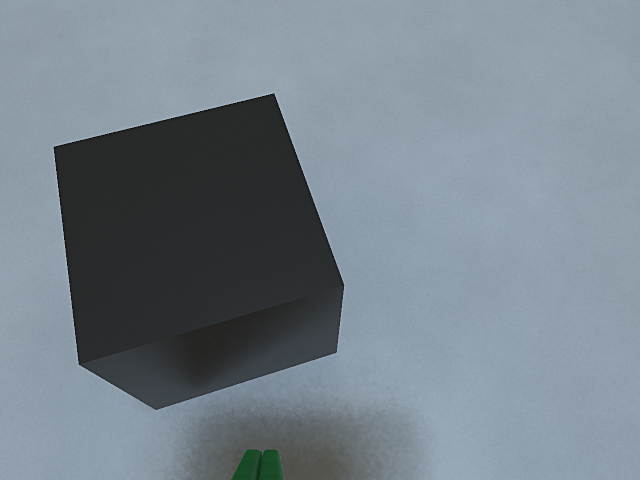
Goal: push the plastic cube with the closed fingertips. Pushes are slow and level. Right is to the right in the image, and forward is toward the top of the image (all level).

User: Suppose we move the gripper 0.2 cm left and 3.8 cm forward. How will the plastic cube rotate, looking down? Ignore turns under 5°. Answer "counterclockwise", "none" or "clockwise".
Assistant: counterclockwise
